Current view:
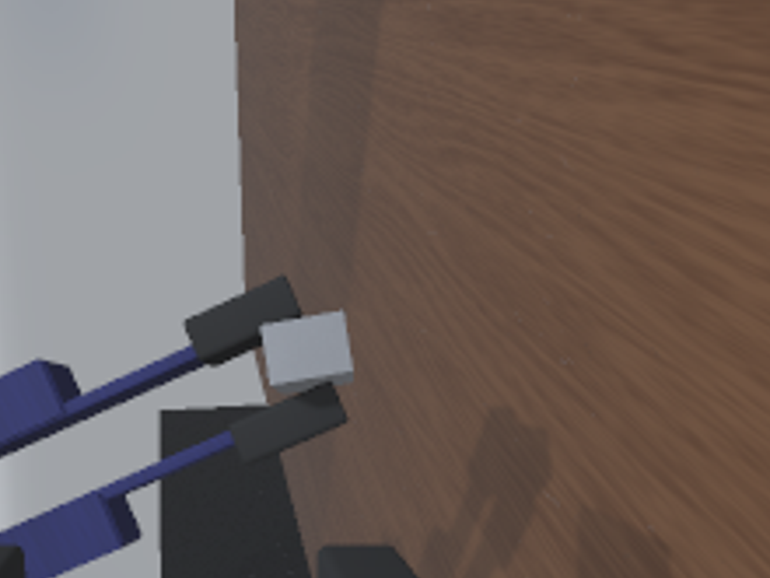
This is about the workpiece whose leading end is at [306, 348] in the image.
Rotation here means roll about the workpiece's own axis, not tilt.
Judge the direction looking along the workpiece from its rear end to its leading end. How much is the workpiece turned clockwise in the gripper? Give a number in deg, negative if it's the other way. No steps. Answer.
-14.1
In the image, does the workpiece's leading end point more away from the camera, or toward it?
toward
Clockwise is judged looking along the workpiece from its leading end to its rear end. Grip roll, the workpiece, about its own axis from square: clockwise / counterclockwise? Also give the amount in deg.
clockwise, 14.1 degrees
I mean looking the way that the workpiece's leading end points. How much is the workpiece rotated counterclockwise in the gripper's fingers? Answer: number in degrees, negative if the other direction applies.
+14.1
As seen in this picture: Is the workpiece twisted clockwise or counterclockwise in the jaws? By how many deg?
clockwise, 14.1 degrees
